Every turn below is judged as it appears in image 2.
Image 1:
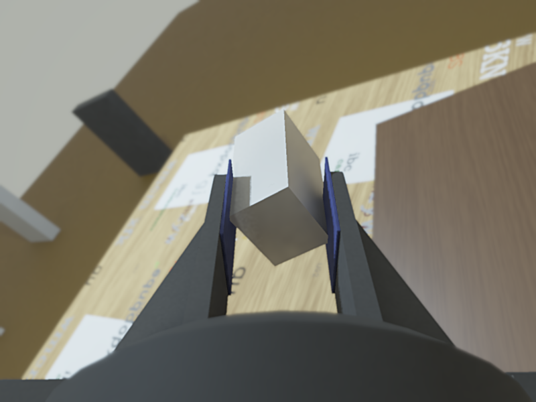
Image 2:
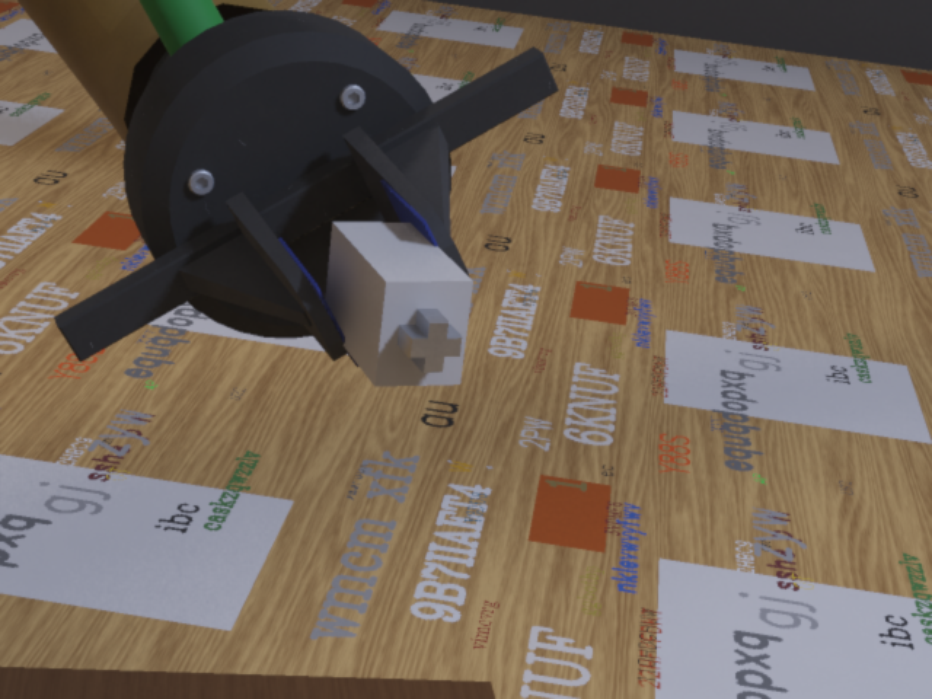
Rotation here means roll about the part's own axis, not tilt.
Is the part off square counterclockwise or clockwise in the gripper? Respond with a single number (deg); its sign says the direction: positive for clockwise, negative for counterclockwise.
+31.6
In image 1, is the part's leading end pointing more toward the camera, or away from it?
away
